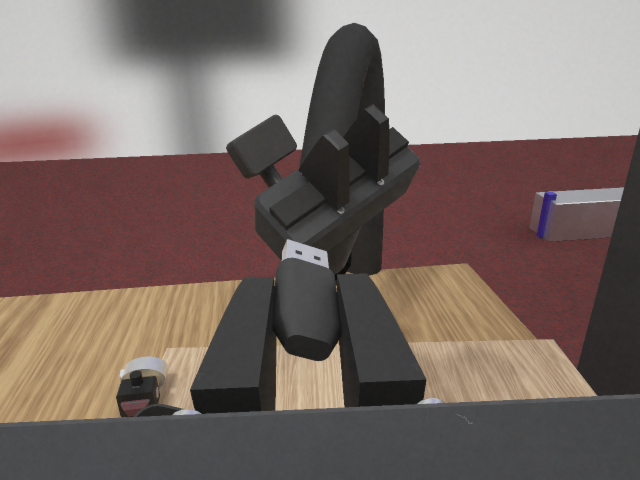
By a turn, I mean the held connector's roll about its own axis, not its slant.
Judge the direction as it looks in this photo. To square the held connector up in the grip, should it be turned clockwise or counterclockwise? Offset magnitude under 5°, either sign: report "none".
counterclockwise

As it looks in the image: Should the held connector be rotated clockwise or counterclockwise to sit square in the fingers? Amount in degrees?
counterclockwise, 22°

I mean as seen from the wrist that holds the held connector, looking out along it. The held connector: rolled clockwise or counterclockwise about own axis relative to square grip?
clockwise
